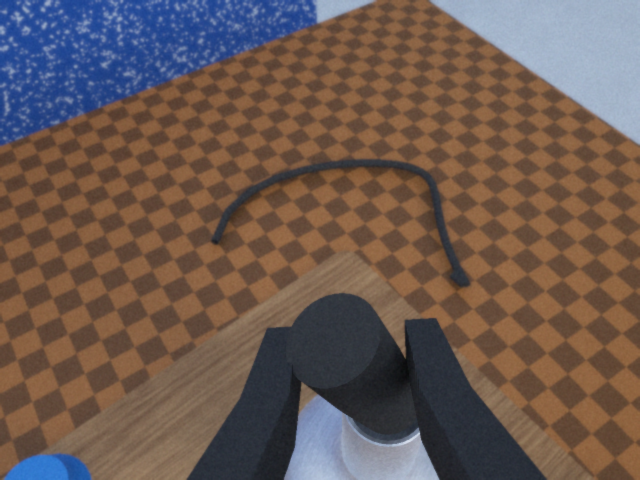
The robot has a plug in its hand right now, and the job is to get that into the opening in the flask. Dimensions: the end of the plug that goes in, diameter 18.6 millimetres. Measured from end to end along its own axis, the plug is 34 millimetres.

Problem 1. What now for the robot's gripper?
Swing the plug's top 22.1° right and 6.2° away from the camera, pivoting on its leading end. Shift the plug 0.6 mm left and 2.3 mm away from the camera. Then guide it straight in.
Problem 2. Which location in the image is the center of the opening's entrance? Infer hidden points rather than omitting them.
[386, 401]
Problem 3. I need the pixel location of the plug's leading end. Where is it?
[389, 400]
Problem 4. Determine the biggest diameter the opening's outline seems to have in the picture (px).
79
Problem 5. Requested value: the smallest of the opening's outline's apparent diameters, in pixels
73
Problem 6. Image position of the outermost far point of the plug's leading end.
[393, 368]
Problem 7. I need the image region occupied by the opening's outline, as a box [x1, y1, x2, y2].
[347, 365, 425, 440]
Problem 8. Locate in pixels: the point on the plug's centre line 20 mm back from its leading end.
[358, 367]
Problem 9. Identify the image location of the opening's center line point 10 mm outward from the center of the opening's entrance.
[389, 384]
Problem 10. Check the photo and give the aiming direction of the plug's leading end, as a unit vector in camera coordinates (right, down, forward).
[0.41, 0.56, 0.72]
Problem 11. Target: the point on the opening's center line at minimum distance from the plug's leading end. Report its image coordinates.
[388, 390]
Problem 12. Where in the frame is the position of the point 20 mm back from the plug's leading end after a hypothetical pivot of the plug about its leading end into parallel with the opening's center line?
[396, 362]
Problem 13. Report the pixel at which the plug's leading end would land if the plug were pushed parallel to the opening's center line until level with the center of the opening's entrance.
[387, 411]
